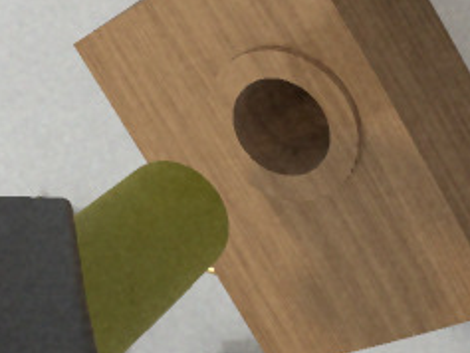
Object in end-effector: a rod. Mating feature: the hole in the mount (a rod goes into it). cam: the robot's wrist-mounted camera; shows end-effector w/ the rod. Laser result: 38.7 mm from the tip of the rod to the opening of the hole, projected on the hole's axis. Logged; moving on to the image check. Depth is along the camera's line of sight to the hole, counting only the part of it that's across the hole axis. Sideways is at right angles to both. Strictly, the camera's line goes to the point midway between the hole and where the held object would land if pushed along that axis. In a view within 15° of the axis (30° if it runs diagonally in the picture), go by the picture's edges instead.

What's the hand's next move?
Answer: Swing the rod's rear end 8 deg to the far side, pivoting on its leading end. Shift the rod 0.25 cm right. Then guide it straight in.
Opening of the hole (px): (280, 127)
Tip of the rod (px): (173, 218)
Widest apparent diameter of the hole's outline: 107 px
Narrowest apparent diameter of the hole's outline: 86 px
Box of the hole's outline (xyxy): [232, 78, 330, 175]
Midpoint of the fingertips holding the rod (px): (11, 324)
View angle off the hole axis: 37 deg
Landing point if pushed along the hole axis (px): (271, 118)
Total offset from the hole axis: 0.25 cm
